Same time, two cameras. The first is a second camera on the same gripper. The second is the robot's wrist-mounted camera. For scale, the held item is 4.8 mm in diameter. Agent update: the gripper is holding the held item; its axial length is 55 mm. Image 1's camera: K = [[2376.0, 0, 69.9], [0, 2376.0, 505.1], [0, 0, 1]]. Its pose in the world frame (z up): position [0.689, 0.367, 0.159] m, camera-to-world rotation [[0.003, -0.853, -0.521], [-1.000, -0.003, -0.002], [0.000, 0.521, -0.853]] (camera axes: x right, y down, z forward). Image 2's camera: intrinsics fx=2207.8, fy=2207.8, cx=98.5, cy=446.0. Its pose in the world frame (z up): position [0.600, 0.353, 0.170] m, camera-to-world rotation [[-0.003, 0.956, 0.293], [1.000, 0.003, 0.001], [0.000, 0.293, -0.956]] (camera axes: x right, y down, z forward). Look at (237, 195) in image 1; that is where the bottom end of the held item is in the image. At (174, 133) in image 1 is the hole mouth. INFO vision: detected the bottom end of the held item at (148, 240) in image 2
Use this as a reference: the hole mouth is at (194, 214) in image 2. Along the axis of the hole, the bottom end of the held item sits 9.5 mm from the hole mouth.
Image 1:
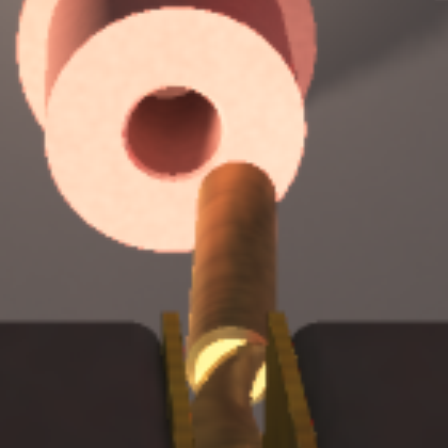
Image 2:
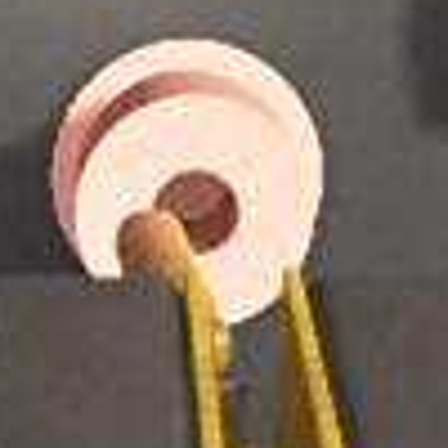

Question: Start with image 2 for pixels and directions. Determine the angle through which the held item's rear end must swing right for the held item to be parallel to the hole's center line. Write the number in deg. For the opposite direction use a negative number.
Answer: -4
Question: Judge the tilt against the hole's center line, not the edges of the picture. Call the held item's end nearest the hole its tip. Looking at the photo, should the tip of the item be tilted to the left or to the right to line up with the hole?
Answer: To the right.
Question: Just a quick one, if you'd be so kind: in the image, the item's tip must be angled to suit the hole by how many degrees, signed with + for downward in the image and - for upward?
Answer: +2°
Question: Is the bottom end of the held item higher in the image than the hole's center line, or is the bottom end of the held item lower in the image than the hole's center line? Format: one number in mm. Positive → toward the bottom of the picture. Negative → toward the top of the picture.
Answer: -0.1
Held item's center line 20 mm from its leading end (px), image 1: (232, 333)
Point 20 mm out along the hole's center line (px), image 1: (187, 269)
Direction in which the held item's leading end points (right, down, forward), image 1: [0.07, -0.48, 0.87]
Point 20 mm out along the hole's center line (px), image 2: (207, 276)
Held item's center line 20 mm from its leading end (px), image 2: (181, 325)
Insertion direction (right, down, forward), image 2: [0.00, -0.29, 0.96]
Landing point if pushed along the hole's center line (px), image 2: (145, 213)
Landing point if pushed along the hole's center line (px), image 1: (228, 134)
